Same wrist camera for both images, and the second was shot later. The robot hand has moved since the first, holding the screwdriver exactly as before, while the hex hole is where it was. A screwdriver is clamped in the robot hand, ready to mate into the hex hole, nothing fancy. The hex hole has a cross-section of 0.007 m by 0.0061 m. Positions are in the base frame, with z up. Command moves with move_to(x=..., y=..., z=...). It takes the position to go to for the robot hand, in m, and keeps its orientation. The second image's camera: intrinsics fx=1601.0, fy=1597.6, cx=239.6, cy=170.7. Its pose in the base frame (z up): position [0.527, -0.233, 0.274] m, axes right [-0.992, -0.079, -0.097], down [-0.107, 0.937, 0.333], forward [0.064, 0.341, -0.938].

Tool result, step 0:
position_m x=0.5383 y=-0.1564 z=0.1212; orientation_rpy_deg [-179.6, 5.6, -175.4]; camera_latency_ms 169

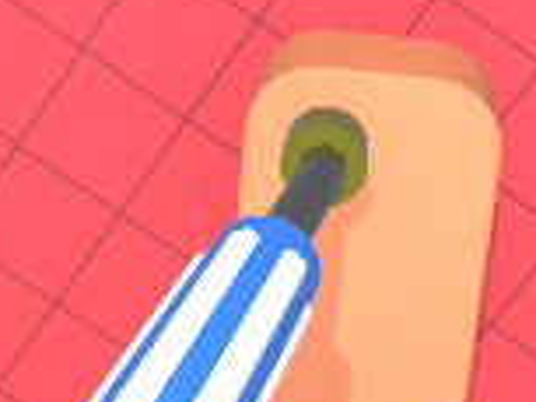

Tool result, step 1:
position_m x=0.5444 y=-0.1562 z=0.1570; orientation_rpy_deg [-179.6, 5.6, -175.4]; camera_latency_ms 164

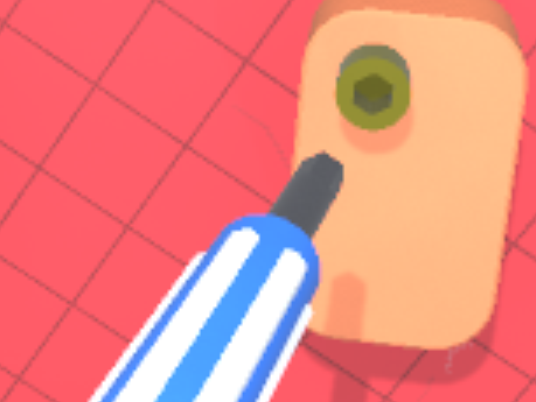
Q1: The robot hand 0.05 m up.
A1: move_to(x=0.5444, y=-0.1562, z=0.2070)
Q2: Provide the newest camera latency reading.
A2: 164 ms
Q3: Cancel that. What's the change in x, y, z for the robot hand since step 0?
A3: x=0.0061 y=0.0002 z=0.0358
